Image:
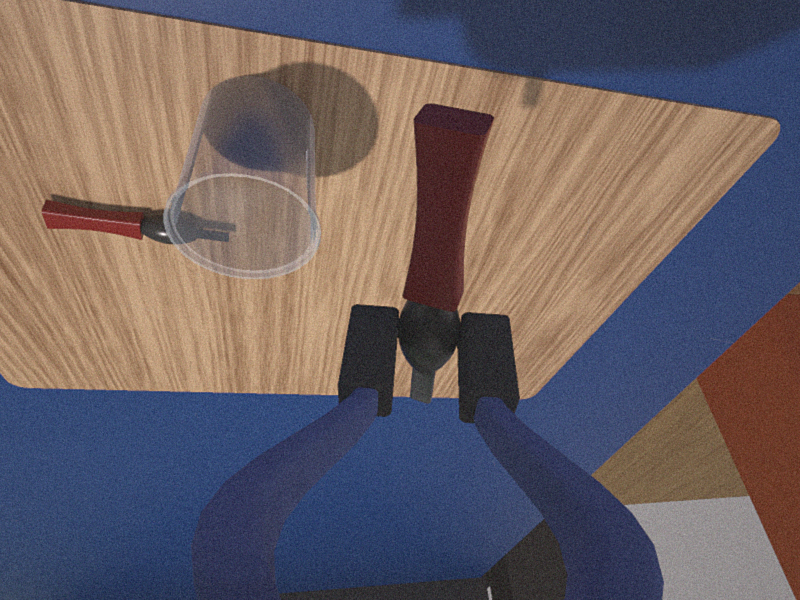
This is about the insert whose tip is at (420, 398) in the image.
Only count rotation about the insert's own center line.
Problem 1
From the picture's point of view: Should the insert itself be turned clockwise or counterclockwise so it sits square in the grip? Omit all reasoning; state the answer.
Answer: Counterclockwise
